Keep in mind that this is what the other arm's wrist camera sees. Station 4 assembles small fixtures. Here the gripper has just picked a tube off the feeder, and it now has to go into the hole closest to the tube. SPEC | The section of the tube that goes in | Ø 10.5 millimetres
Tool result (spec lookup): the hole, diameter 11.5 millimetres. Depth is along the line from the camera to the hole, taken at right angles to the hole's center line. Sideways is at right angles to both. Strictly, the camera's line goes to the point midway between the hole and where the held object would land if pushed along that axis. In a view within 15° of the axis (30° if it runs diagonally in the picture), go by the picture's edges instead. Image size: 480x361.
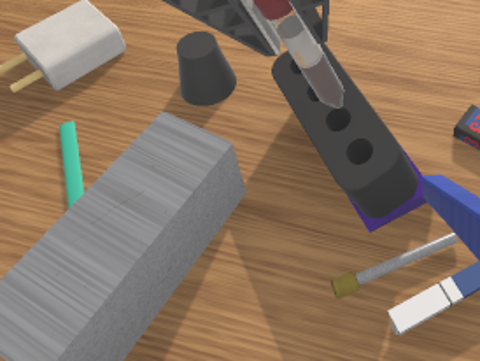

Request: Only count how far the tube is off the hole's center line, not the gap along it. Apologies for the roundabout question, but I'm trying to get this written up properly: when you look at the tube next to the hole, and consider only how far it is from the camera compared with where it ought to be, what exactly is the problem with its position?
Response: It's too close to the camera
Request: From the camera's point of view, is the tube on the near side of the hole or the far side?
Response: The near side.
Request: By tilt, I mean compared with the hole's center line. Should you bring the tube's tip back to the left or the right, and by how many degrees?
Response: The right, 2°
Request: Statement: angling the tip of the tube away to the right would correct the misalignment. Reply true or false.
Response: true
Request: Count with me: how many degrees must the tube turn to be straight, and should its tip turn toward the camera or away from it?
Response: 3 degrees, away from the camera.
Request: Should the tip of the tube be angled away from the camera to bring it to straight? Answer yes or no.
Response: yes
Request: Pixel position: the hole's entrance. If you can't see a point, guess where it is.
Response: (338, 119)
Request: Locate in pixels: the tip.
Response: (339, 106)
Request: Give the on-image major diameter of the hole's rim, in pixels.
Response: 27
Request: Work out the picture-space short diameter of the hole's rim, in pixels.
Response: 22
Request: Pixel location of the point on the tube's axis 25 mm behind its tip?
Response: (317, 69)
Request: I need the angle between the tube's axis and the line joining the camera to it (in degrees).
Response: 39
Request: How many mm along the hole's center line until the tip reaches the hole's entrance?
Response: 14 mm
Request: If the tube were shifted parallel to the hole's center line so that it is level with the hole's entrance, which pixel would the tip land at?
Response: (350, 122)
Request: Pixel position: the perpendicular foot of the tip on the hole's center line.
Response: (326, 103)
